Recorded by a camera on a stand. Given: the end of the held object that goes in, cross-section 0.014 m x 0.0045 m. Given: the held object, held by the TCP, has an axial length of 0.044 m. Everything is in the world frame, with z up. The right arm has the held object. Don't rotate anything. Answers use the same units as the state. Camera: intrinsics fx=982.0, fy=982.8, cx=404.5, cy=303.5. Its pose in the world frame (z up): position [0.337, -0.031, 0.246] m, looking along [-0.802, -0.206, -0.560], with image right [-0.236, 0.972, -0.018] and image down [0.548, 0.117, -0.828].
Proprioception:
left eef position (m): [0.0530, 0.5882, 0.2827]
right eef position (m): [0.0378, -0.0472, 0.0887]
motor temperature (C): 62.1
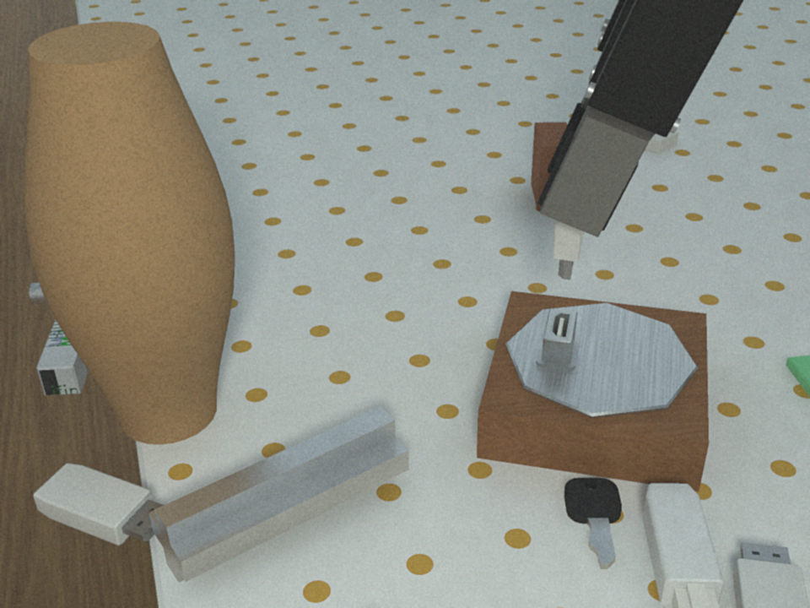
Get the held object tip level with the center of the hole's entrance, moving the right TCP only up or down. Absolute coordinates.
[0.0378, -0.0472, 0.0645]

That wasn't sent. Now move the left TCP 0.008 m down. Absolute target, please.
[0.0530, 0.5882, 0.2747]
